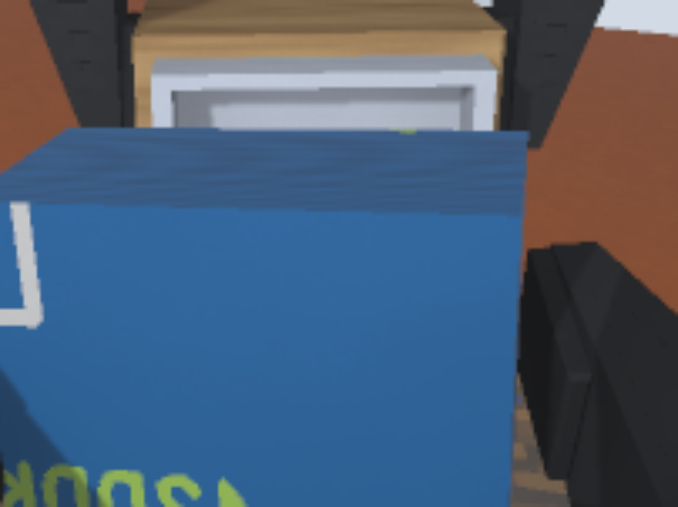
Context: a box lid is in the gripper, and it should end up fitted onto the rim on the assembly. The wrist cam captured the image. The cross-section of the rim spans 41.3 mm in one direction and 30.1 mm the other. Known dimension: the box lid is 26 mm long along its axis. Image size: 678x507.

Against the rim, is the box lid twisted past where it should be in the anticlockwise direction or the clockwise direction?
anticlockwise

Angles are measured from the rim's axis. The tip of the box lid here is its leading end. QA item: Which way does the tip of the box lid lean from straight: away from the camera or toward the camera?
The tip leans 3° away from the camera.

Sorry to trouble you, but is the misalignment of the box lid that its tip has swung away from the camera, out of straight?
Yes

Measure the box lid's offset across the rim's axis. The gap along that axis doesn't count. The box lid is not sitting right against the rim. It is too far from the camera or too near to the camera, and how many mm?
Too far from the camera, by 1.6 mm.

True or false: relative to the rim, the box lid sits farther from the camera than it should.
True

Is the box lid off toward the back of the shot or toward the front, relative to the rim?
Toward the back

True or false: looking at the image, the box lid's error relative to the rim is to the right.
False

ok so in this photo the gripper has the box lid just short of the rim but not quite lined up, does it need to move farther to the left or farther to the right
farther to the right

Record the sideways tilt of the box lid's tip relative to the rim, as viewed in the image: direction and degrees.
Right, 14°

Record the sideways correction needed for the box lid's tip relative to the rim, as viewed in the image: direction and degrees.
Left, 14°
